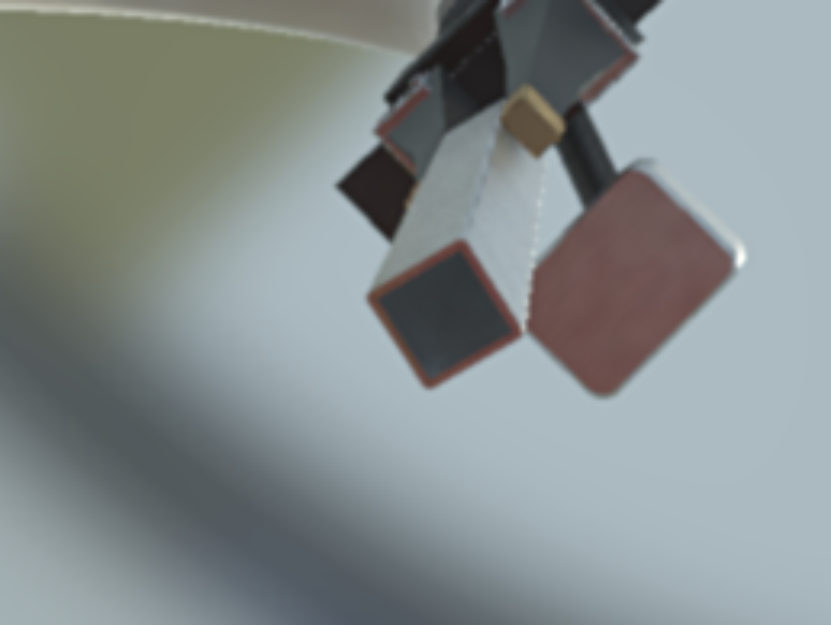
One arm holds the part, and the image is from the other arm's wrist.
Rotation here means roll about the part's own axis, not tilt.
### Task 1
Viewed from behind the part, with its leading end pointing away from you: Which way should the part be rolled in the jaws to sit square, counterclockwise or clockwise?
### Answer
Clockwise
